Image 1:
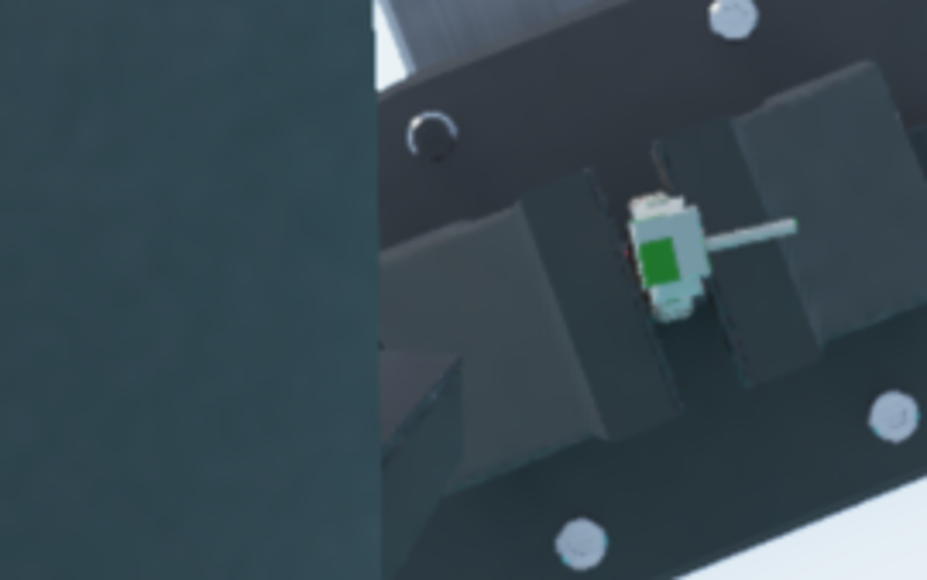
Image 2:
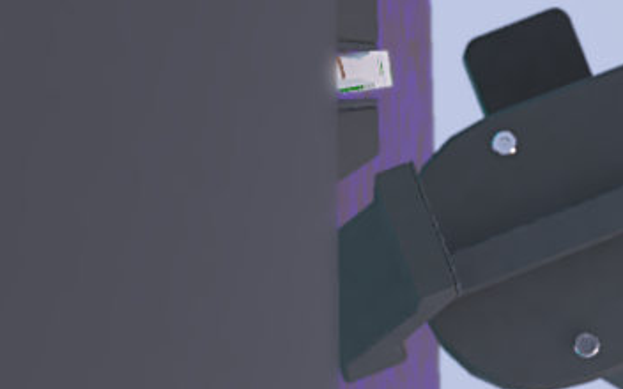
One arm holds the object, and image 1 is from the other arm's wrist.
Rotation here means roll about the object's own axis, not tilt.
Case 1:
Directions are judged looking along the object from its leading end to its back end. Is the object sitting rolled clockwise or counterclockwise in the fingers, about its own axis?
clockwise
